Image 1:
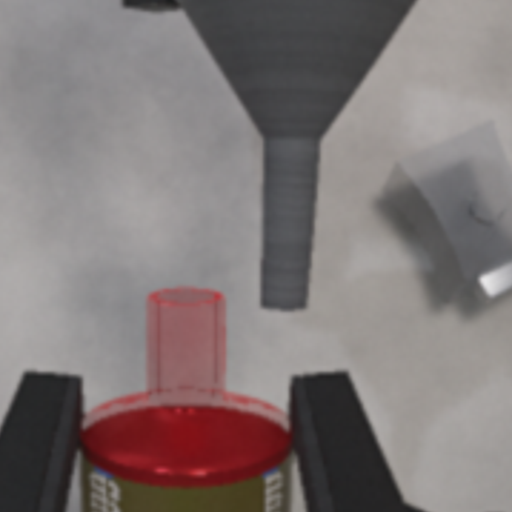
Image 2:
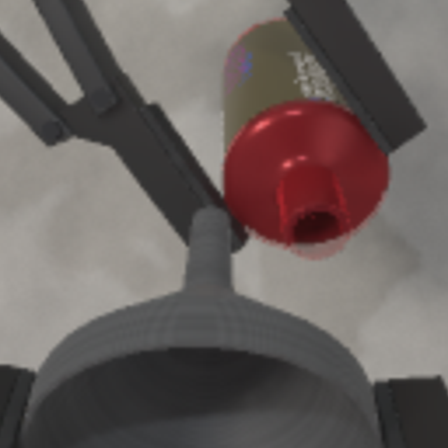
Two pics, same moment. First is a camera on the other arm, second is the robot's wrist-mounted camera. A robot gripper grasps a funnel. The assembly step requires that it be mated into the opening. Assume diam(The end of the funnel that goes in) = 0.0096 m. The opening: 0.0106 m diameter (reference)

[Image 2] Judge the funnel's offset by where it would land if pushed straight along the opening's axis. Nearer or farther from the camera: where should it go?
farther
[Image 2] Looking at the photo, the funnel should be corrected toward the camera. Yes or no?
No
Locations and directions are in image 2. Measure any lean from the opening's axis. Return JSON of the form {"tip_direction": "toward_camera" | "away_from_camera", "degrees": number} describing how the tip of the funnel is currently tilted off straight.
{"tip_direction": "toward_camera", "degrees": 5.4}
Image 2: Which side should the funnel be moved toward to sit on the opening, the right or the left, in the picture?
right
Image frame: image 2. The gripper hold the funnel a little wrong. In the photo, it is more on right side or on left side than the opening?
Left side
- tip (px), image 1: x=283, y=307
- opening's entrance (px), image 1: x=186, y=295
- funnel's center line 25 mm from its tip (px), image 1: x=291, y=158
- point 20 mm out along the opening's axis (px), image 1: x=186, y=190
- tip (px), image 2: x=210, y=222
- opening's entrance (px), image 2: x=317, y=232
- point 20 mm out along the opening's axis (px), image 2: x=327, y=280
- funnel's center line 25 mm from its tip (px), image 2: x=208, y=294
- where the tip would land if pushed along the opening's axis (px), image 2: x=211, y=218
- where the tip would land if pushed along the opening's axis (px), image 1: x=283, y=316
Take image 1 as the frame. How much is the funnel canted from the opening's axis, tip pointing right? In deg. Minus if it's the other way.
-3.2
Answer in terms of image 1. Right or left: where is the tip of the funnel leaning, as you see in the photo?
left
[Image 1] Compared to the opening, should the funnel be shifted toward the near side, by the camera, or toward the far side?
Toward the far side, 15 mm.
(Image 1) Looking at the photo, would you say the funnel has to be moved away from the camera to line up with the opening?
Yes
